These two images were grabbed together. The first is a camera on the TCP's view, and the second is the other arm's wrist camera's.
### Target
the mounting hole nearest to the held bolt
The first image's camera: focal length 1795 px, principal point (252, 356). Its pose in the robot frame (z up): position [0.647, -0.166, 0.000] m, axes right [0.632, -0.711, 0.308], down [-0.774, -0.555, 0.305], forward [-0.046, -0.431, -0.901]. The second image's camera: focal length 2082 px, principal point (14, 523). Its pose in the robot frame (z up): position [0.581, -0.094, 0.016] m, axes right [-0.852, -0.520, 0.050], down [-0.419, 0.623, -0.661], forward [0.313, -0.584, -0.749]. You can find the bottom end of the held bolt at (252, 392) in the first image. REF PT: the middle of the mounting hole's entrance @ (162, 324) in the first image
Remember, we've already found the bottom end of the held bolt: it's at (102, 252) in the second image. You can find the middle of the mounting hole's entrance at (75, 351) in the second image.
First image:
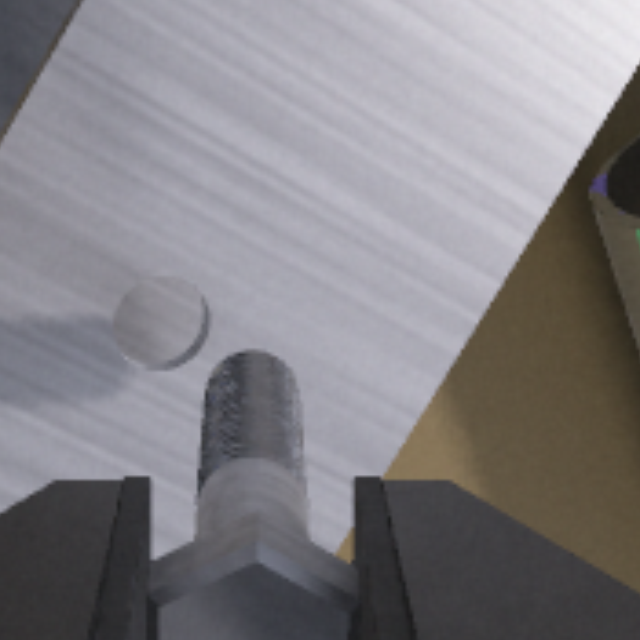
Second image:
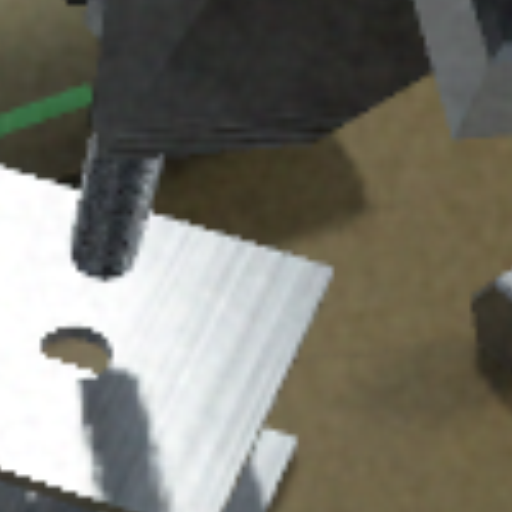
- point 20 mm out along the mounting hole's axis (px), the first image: (257, 428)
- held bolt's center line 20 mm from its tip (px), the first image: (252, 517)
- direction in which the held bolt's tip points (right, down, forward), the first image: [0.00, -0.31, 0.95]
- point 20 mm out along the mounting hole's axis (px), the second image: (93, 169)
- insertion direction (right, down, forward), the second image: [-0.05, 0.66, 0.75]
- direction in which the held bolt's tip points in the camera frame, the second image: [-0.09, 0.40, 0.91]
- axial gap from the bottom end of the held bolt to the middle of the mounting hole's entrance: 7.9 mm
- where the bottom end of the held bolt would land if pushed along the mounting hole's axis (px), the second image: (94, 320)
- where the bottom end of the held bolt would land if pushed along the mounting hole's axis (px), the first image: (215, 354)
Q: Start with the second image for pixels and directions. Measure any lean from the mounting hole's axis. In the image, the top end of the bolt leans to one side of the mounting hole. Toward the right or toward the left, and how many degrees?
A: Toward the right, 4°
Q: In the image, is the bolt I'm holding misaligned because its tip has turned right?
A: No
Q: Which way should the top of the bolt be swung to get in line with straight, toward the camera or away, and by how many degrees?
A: Away from the camera, 18°
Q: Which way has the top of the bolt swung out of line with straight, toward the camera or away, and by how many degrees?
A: Toward the camera, 18°
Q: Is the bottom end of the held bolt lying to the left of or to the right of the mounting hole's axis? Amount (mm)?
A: 1.4 mm right
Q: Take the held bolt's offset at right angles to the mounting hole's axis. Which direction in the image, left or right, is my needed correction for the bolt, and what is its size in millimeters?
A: Left, 1.4 mm
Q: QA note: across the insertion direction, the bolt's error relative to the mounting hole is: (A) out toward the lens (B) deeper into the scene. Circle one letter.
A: B
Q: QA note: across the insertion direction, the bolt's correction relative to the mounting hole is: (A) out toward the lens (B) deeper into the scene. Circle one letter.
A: A
